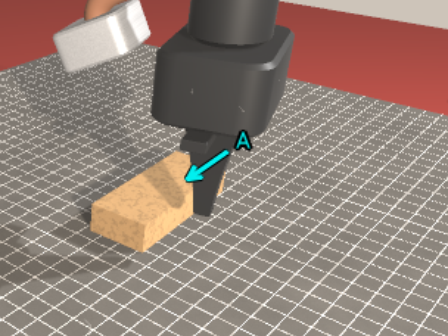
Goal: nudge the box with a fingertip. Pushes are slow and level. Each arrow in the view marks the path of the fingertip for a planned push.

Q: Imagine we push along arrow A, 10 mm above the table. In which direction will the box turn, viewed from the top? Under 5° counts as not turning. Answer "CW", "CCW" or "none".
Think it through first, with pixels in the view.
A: The push goes from [226, 152] to [187, 179].
In the view, it goes mostly left.
The center of mass is at [160, 197].
The push's line passes through the center of mass.
Pushing left, through the center of mass, slides it with almost no turn.
Answer: none
